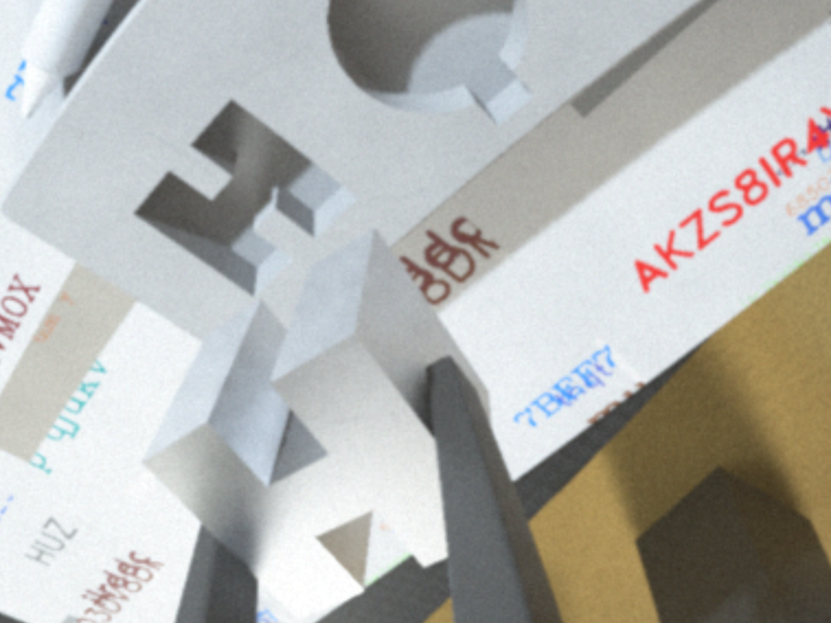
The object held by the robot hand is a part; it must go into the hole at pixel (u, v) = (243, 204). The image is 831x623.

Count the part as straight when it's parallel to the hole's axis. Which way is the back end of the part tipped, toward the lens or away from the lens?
Toward the lens
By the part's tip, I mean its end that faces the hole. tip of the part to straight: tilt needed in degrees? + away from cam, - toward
-6.9°
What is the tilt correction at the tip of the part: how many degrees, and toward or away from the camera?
6.9° toward the camera
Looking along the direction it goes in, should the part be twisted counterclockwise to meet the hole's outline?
Yes.
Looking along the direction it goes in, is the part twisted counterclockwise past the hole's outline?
No.
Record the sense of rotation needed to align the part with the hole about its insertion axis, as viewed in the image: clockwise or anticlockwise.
anticlockwise
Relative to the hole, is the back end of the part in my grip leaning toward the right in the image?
No
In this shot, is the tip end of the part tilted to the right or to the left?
It's tilted to the right.
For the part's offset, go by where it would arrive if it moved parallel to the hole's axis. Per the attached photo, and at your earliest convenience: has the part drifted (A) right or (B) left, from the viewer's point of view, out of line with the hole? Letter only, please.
A
